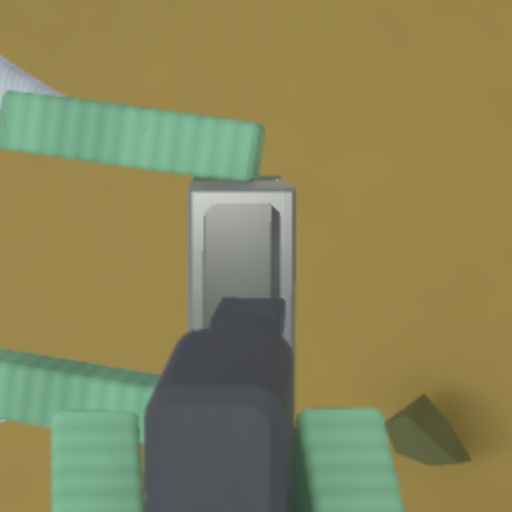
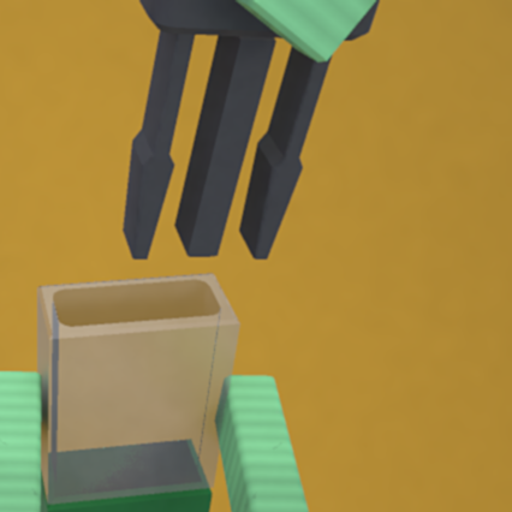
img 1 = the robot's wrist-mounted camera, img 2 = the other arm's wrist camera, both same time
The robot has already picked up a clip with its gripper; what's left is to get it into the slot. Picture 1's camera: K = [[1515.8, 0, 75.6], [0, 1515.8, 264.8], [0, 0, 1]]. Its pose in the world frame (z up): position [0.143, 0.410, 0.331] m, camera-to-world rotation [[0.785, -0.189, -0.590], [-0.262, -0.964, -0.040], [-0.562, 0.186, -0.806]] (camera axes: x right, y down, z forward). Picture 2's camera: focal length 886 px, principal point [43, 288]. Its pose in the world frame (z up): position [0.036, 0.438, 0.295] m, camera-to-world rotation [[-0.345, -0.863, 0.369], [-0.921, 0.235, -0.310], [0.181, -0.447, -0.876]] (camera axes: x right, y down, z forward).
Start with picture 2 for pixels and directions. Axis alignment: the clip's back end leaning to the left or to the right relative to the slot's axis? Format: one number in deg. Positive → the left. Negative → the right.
-6

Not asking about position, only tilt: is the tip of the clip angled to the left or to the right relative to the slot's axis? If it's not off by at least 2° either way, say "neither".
left

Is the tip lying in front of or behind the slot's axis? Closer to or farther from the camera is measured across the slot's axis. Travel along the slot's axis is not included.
behind

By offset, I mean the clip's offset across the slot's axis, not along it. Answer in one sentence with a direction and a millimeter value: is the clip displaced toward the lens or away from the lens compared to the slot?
It is displaced 2.9 mm away from the lens.

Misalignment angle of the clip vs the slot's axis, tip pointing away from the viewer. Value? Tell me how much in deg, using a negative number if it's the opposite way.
3

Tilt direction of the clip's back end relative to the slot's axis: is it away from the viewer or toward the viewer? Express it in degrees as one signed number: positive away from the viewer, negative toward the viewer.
-3

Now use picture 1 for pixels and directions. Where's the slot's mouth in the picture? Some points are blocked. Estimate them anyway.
[241, 302]

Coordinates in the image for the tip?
[253, 382]

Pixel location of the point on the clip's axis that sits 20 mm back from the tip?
[238, 444]

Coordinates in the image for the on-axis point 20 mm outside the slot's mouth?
[245, 329]

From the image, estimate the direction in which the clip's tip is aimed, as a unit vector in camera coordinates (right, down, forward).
[0.17, -0.17, 0.97]

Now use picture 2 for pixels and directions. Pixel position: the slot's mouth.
[135, 302]

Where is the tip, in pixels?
[194, 244]

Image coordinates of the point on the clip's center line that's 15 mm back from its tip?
[224, 125]

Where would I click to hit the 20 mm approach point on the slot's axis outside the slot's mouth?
[148, 144]

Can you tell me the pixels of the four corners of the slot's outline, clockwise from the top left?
[50, 290], [206, 278], [224, 314], [60, 327]

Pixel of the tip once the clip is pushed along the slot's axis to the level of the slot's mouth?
[188, 293]

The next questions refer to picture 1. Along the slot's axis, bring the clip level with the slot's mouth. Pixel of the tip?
[251, 370]

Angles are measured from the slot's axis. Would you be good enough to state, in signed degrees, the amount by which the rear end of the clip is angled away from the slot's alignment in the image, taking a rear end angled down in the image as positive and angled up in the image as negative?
+5°

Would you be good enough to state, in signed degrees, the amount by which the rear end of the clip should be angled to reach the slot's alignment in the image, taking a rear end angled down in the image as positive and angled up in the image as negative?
-5°
